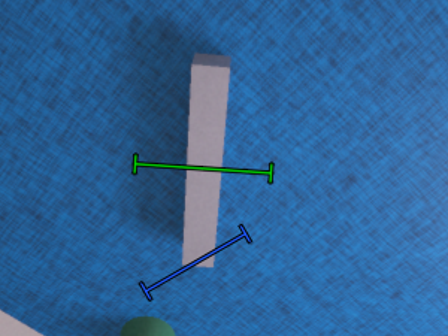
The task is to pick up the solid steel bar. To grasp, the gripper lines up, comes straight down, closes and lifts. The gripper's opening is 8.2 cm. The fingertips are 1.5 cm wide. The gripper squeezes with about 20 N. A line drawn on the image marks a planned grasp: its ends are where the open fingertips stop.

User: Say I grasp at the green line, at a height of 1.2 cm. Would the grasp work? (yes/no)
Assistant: yes
